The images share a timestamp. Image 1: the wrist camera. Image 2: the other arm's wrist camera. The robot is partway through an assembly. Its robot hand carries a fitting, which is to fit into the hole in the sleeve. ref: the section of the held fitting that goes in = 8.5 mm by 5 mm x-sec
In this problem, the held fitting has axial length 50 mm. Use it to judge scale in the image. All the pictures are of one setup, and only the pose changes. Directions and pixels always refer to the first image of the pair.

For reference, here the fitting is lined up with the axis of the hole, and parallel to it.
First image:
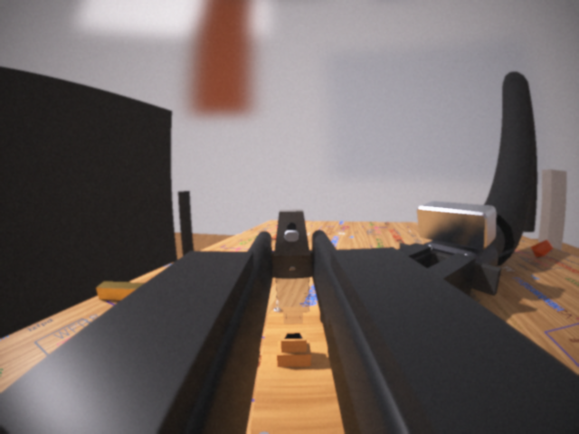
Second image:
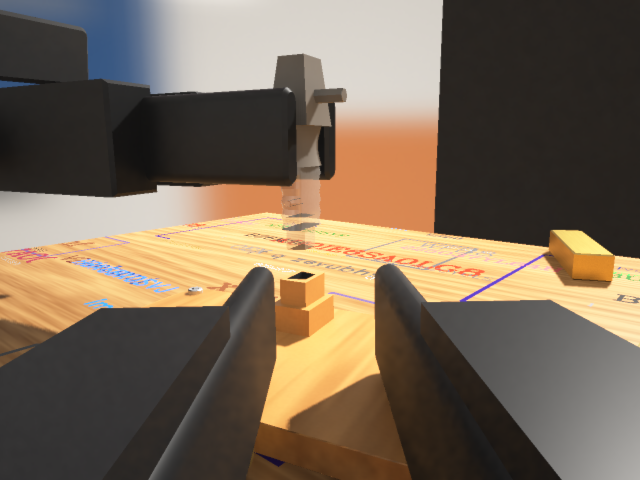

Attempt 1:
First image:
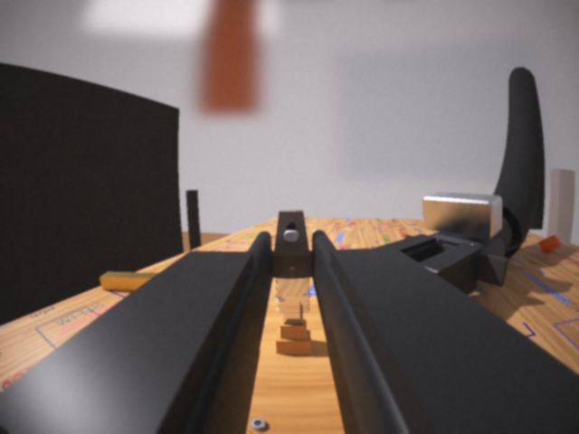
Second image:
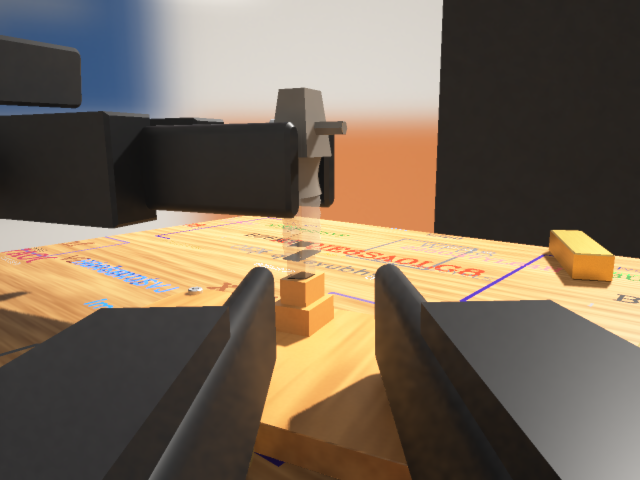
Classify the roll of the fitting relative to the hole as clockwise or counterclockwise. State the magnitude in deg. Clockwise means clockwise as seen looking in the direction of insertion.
0°
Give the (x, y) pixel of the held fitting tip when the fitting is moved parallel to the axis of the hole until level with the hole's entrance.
[293, 321]

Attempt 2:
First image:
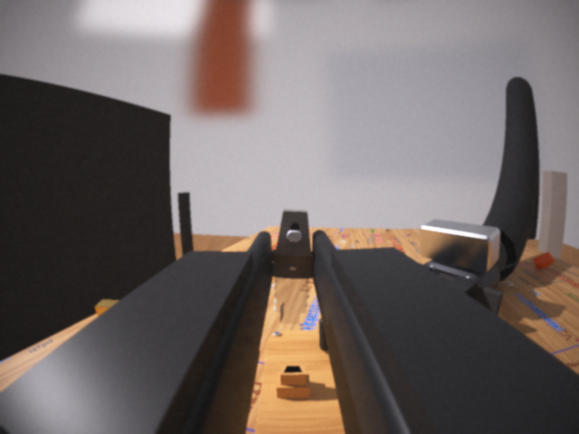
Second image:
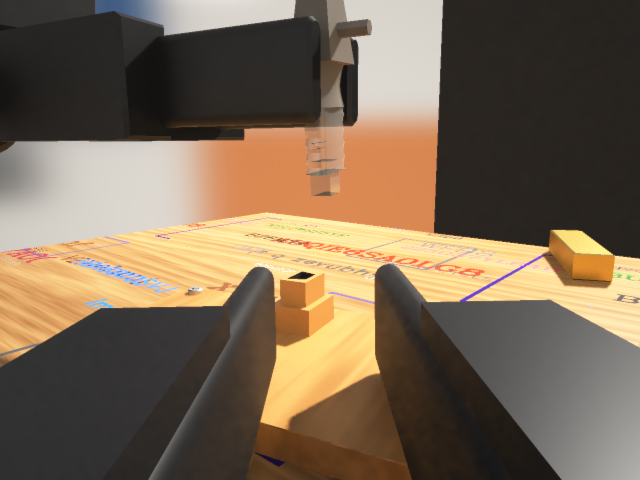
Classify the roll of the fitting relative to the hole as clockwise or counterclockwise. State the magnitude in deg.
0°
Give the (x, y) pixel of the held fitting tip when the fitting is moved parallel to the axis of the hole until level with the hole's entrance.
[290, 360]

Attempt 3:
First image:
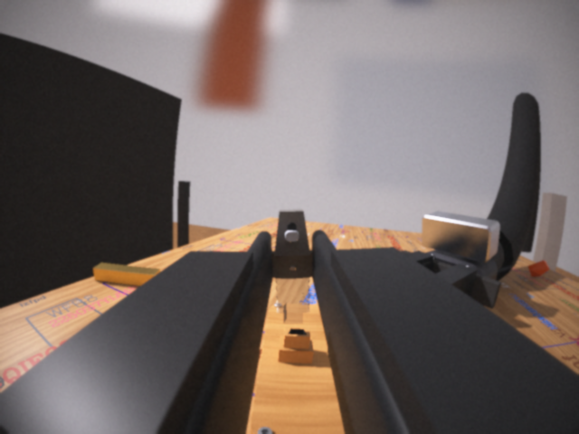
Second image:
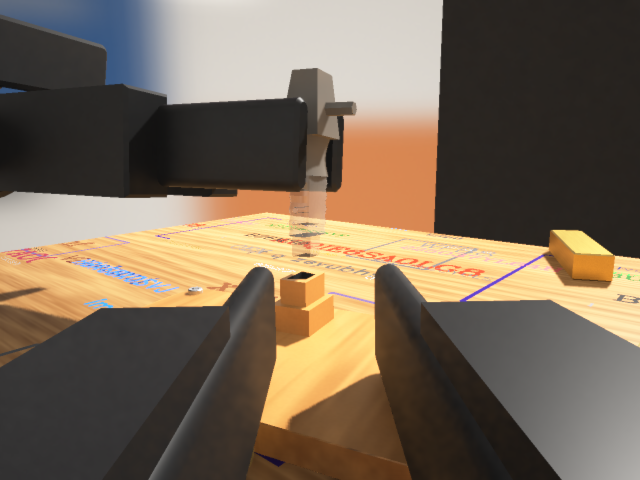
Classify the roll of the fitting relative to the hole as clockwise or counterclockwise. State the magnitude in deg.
counterclockwise, 1°
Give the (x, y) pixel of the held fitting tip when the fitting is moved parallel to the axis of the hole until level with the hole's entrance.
[292, 331]
